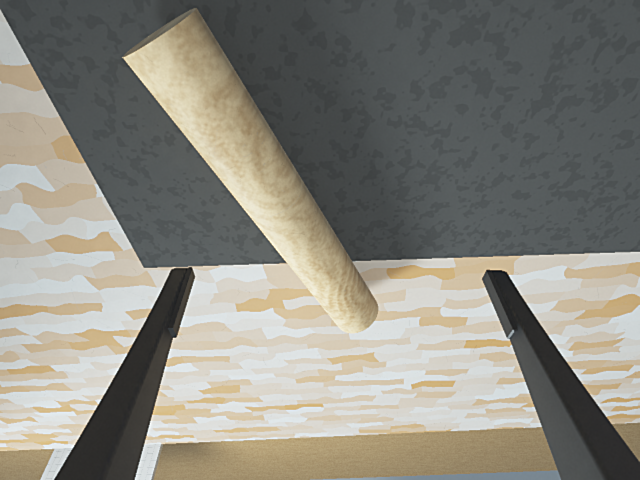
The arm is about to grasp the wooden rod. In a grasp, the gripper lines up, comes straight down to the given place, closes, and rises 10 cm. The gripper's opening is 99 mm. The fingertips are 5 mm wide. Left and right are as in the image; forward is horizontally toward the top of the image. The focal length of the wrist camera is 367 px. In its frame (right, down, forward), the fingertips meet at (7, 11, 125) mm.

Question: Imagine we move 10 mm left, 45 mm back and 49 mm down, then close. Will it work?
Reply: No

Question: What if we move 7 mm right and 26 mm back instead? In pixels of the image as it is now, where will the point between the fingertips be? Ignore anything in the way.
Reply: (355, 316)

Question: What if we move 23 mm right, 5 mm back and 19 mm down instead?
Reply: (395, 242)
